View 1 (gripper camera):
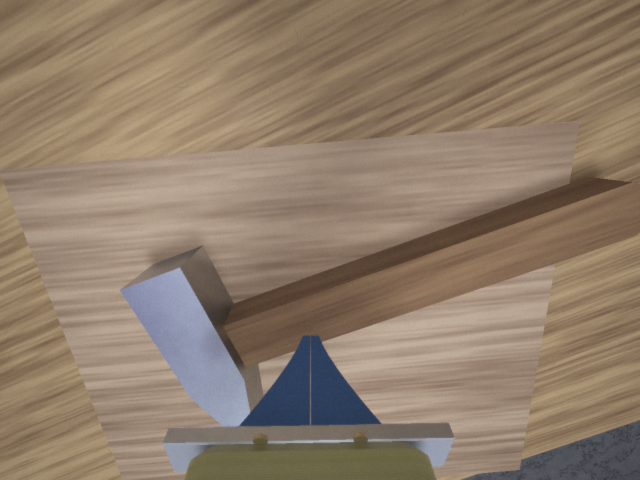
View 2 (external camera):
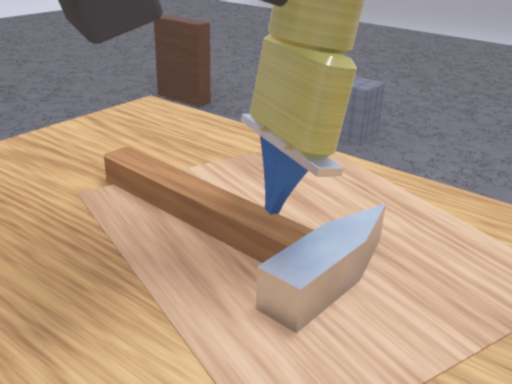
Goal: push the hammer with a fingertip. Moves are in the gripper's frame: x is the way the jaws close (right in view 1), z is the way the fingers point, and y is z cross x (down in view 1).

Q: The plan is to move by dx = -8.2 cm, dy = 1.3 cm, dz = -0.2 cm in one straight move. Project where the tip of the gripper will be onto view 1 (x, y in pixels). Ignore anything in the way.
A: [152, 362]

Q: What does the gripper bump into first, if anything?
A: The hammer

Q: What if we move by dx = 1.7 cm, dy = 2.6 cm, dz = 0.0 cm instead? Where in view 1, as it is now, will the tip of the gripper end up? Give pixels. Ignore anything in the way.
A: [340, 373]

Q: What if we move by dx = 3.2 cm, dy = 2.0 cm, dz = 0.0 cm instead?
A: [369, 365]

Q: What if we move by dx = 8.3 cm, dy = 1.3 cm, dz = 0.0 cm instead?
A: [465, 355]

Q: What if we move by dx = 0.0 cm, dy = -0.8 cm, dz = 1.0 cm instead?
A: [311, 314]

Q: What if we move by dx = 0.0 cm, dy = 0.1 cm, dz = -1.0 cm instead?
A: [310, 356]
